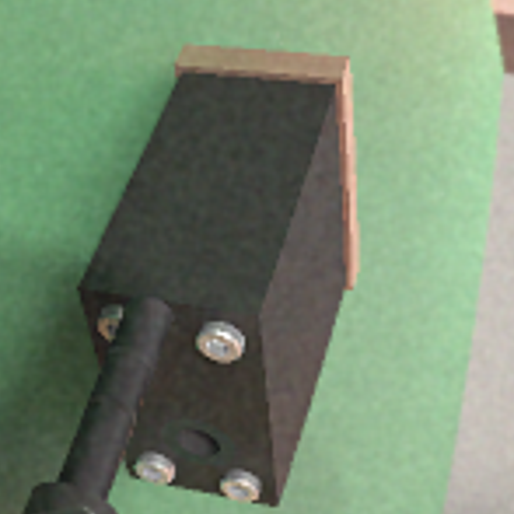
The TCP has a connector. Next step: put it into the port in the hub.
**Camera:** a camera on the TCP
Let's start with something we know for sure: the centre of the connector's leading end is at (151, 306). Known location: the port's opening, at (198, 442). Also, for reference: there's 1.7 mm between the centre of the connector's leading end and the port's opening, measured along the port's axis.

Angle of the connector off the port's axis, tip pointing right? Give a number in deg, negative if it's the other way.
-2
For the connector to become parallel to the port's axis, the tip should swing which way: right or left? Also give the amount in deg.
Right, 2°
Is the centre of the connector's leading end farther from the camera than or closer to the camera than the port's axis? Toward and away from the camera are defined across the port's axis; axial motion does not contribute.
Closer
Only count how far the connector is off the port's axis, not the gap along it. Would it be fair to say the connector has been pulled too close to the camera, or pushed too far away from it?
pulled
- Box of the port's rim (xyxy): [176, 428, 220, 456]
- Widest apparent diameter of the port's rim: 45 px
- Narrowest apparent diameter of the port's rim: 24 px
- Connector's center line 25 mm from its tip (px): (89, 470)
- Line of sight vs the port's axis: 58°
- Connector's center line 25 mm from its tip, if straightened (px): (82, 462)
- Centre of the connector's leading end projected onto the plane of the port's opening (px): (155, 296)
